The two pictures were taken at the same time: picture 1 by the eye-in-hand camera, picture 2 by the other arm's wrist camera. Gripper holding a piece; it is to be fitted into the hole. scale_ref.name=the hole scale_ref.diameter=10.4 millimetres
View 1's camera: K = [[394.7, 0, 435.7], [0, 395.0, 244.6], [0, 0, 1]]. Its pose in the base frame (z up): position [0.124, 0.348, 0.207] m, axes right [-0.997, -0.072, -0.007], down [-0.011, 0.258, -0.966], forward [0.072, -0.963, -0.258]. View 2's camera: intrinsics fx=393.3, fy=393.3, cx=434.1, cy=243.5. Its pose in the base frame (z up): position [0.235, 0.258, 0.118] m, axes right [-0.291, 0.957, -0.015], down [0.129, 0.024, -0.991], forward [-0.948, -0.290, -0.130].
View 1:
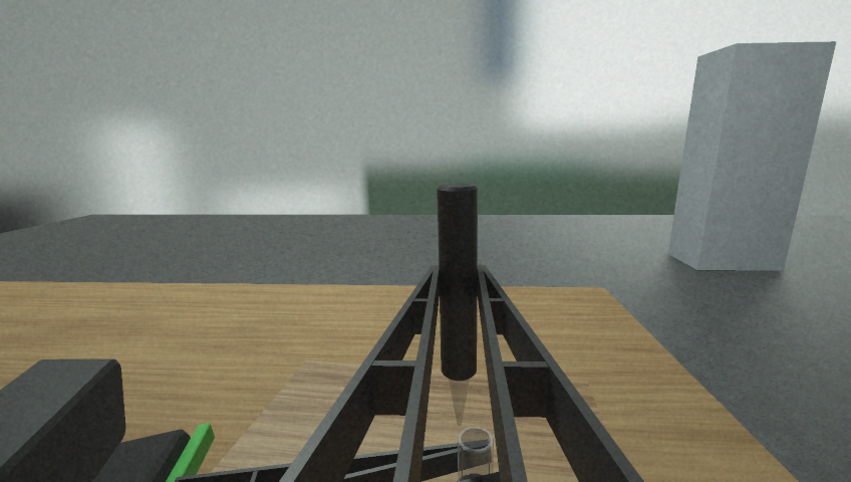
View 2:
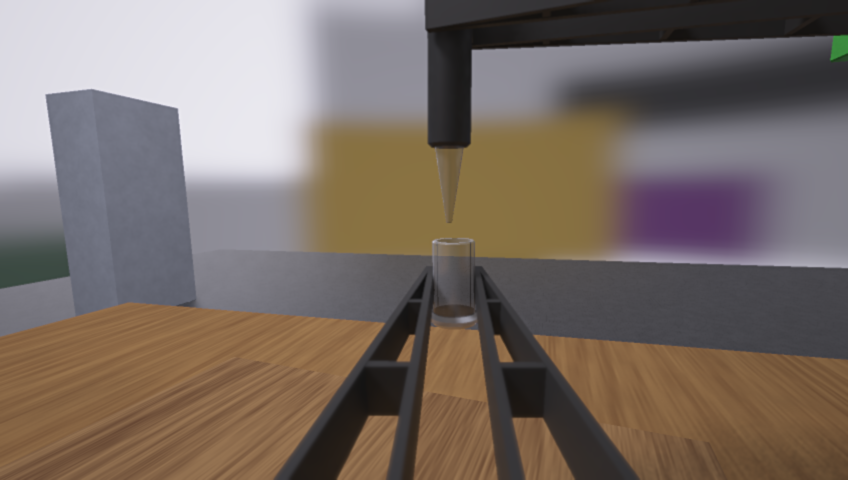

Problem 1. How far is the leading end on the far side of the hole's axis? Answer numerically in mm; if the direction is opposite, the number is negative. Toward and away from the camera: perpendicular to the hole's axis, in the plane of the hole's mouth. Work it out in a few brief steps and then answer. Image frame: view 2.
View 2: leading end at (449, 222), hole at (453, 240)
View 1: leading end at (459, 424), hole at (475, 438)
Let g be the gap along the axis, d the offset away from view 2's camera, and s the offset to the right in view 2
s ≈ -1.3 mm
In view 2 it looks 5.1 mm out along the axis: 0.99 g + 0.14 d = 5.1
In view 1 it looks -5.8 mm across the axis (right is positive): 0.96 d + 0.28 s = -5.8
Solving: g = 6.0 mm, d = -5.7 mm
Final answer: -5.7
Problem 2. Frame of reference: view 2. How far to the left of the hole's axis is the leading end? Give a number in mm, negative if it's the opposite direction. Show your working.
Leading end at (449, 222), hole at (453, 240)
Gap along the axis ≈ 5.9 mm
Pushed straight in, it lands at (449, 243)
Its miss has a component of 4.4 px left
Scale that way ≈ 3.34 px/mm
Offset = 4.4 / 3.34 = 1.3 mm
Final answer: 1.3
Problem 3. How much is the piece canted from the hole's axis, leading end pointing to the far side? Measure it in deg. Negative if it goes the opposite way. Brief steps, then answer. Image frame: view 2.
If it were straight, the piece would be seen about 85° from end-on
It's seen about 85° from end-on
Its rear end leans 85 - 85 = 0°
Final answer: 0
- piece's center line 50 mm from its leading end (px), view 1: (458, 294)
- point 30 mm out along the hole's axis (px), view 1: (475, 364)
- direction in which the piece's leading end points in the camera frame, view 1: [0.02, 0.96, 0.27]
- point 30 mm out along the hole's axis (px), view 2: (452, 139)
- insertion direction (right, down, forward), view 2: [0.01, 0.99, 0.15]
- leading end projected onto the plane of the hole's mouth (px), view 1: (459, 438)
